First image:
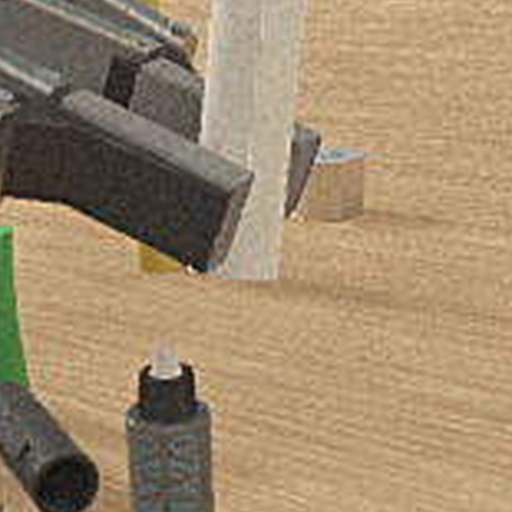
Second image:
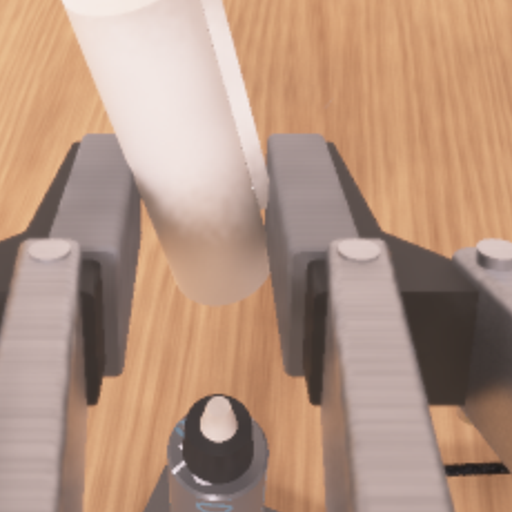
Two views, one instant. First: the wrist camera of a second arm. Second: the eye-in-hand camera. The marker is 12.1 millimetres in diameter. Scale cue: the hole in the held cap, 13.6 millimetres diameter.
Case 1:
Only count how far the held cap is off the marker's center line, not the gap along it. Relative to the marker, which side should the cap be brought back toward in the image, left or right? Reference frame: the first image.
Left

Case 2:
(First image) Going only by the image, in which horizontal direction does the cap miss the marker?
Rightward

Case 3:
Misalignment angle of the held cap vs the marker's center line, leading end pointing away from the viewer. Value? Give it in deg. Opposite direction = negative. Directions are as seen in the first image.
-11.3

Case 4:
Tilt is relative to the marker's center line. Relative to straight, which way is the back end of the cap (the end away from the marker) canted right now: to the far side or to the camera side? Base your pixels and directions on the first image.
Far side

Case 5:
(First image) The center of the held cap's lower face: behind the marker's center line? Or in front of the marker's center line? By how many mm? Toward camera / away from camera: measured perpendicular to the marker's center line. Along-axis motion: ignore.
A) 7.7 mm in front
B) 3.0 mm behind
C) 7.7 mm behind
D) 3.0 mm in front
A

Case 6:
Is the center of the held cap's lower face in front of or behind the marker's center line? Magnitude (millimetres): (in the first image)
In front, 7.7 mm

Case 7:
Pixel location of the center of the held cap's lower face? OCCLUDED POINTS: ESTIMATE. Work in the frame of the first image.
(232, 274)

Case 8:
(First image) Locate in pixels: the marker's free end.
(164, 346)

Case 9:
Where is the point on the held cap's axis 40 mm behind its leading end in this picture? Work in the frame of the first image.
(255, 41)

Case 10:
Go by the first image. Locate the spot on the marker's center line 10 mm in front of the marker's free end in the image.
(162, 297)

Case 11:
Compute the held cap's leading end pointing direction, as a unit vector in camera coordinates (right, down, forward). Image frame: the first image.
[-0.06, 0.95, 0.29]

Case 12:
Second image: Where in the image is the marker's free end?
(218, 406)

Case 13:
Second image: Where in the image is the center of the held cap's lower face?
(223, 265)

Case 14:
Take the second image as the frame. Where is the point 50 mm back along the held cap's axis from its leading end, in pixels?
(135, 8)

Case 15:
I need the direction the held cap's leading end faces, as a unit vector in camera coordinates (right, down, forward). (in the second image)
[0.23, 0.74, 0.63]

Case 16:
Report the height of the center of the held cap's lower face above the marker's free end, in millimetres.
16.3 mm

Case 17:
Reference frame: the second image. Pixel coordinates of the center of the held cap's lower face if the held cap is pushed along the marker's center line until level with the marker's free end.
(221, 325)

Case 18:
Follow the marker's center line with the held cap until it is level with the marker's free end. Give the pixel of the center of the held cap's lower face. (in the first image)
(234, 358)

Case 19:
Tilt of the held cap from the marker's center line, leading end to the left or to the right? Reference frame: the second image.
Right
